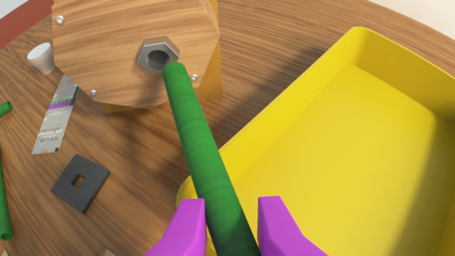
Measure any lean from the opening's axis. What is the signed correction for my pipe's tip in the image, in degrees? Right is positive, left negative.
11°
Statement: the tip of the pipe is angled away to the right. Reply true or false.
false
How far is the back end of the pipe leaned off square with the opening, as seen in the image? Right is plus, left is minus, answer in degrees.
11°
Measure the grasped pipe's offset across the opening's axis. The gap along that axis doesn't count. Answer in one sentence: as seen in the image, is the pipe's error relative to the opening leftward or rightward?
Its error is rightward.
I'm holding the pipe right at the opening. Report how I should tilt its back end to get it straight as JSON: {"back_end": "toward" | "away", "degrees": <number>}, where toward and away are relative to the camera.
{"back_end": "away", "degrees": 4}
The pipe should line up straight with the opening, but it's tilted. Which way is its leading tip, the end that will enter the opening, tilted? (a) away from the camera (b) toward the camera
a
